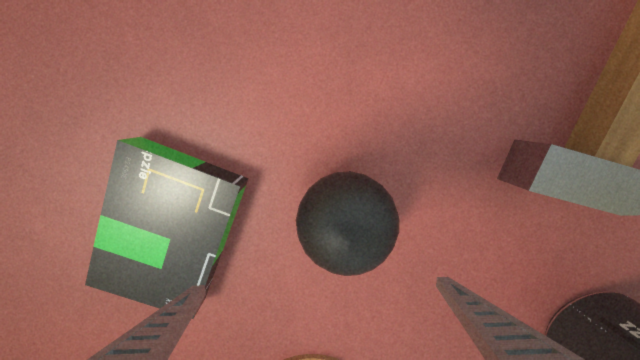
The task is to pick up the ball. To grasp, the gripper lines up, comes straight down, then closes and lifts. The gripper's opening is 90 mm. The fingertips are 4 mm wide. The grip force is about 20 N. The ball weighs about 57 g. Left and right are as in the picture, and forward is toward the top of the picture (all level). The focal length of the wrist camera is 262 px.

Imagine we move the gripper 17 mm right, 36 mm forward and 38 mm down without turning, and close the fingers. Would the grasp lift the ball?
No.

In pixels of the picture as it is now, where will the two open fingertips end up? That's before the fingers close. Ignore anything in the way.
[263, 176] and [445, 171]

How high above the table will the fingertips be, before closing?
39 mm
